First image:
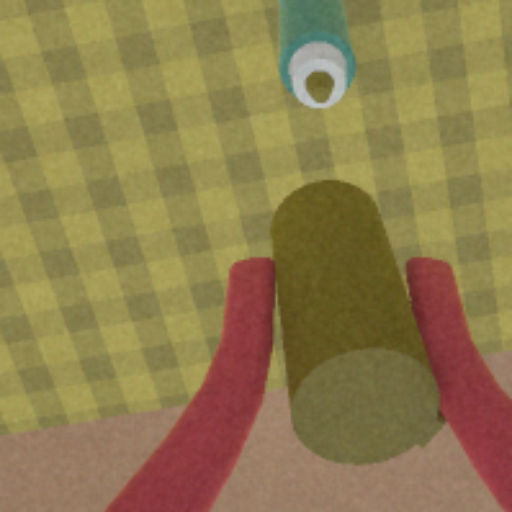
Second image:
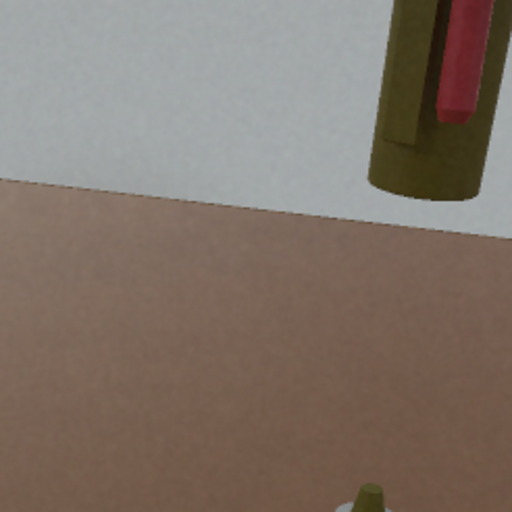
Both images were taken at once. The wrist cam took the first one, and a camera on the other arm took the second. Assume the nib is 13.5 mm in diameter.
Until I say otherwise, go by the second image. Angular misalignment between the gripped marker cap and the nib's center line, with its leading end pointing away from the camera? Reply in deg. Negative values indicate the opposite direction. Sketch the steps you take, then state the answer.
If it were straight, the gripped marker cap would be seen about 81° from end-on
It's seen about 77° from end-on
Its rear end leans 81 - 77 = 4° toward the camera, so its leading end points away from the camera
=> 4
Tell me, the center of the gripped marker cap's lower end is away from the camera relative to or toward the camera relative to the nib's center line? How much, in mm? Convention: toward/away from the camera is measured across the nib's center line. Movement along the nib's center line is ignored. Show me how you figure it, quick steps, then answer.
The second image: leading end at (422, 186), nib at (372, 488)
The first image: leading end at (326, 228), nib at (320, 95)
Let g be the gap along the axis, d the offset away from the second image's camera, and s the offset to the right in the second image
s ≈ 0.4 mm
In the second image it looks 50.2 mm out along the axis: 0.9 g + 0.44 d = 50.2
In the first image it looks -1.4 mm across the axis (right is positive): -0.97 d + 0.26 s = -1.4
Solving: g = 55.0 mm, d = 1.6 mm
=> Away, 1.6 mm
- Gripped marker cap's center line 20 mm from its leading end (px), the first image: (342, 303)
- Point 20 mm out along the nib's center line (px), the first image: (325, 135)
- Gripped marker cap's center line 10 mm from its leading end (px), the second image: (433, 124)
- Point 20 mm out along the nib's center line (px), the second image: (388, 387)
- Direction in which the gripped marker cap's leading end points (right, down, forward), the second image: [-0.09, 0.89, 0.44]
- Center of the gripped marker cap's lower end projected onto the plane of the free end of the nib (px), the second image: (375, 485)
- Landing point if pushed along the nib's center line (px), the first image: (313, 92)
